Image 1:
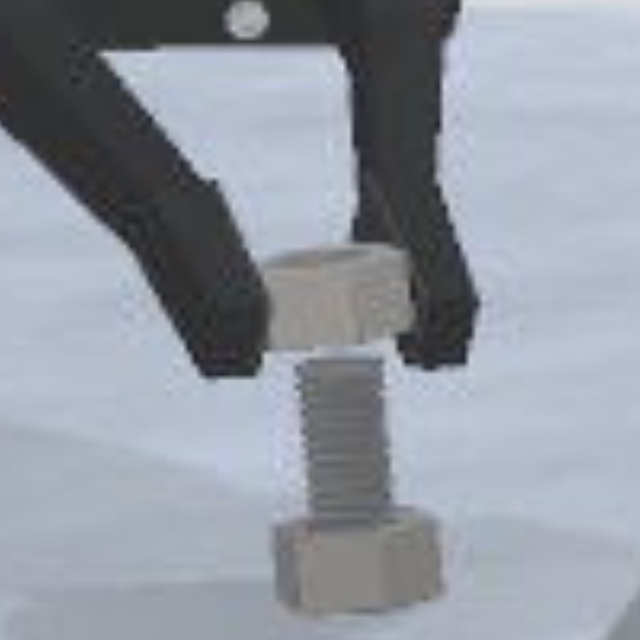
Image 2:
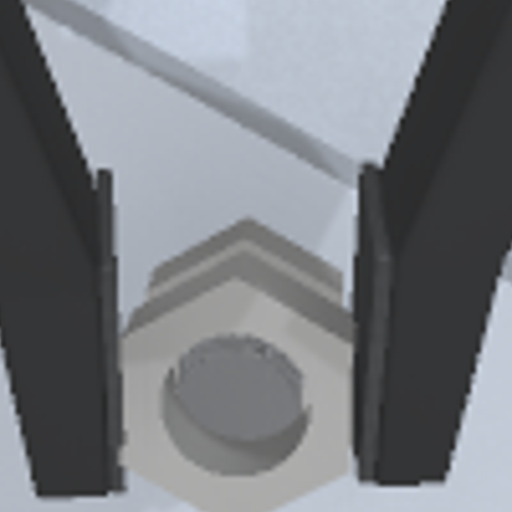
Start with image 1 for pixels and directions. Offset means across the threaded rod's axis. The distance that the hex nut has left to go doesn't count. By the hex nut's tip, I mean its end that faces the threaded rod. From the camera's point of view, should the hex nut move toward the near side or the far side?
Toward the near side.

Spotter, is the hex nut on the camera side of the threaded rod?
No
